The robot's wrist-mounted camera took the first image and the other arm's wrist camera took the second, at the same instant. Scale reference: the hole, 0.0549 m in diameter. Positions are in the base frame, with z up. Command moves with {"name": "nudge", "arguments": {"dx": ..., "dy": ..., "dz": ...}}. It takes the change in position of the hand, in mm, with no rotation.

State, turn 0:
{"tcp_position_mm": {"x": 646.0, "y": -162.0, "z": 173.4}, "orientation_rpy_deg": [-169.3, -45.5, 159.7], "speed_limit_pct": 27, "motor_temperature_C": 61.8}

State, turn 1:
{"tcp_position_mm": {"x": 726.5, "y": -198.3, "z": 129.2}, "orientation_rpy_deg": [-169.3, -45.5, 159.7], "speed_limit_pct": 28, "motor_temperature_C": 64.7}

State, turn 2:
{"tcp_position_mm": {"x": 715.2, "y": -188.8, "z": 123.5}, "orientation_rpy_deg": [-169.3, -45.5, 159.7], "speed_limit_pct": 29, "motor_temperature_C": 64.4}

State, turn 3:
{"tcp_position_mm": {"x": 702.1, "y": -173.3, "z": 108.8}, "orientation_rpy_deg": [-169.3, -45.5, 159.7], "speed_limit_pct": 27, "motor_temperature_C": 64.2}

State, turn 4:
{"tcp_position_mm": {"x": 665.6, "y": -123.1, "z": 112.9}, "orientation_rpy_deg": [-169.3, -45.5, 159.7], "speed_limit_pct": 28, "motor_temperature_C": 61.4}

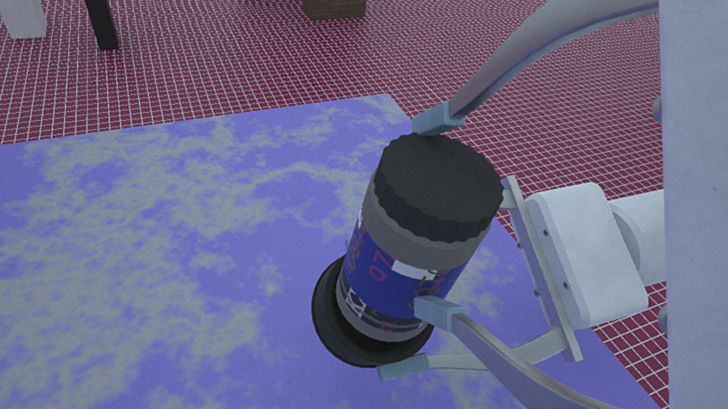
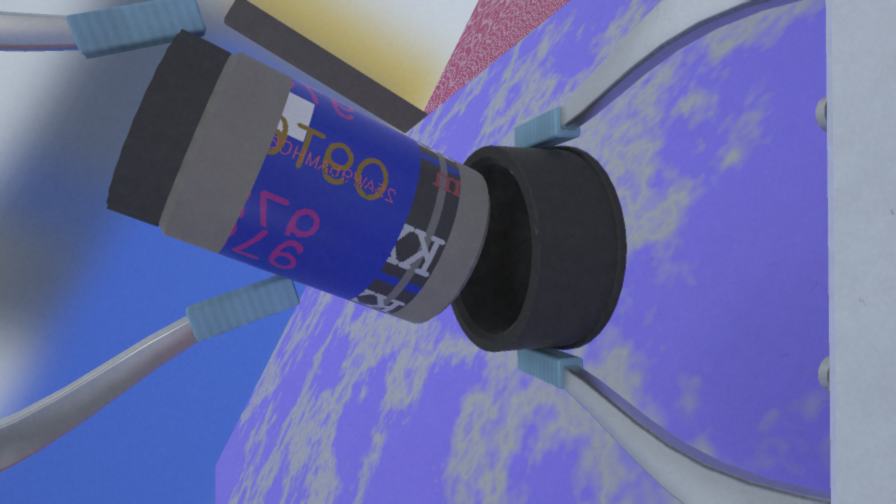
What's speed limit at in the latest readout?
28%
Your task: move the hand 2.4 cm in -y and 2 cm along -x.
{"name": "nudge", "arguments": {"dx": -20.0, "dy": -24.0, "dz": 0.0}}
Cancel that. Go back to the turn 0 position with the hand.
{"name": "nudge", "arguments": {"dx": -19.6, "dy": -38.9, "dz": 60.5}}
